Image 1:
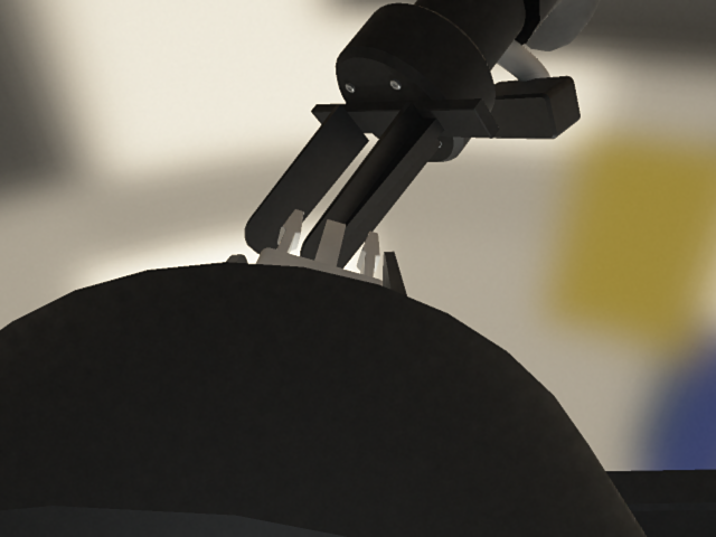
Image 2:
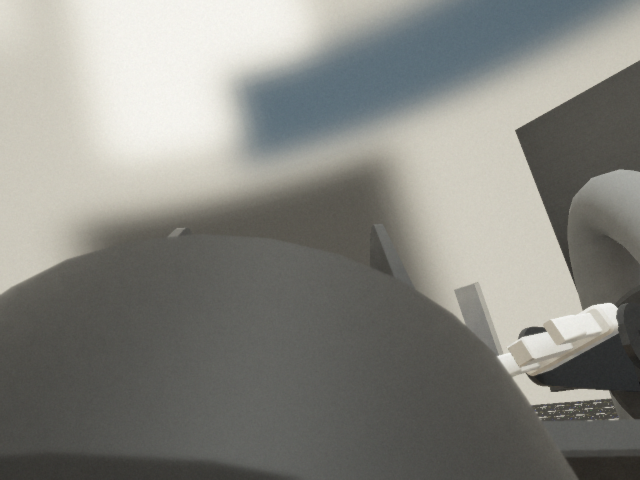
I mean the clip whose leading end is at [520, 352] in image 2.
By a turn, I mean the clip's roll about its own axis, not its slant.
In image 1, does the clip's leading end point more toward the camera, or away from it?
away
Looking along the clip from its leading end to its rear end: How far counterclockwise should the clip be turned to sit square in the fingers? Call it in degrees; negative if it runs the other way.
-17
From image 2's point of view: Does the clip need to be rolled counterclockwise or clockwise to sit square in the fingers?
clockwise
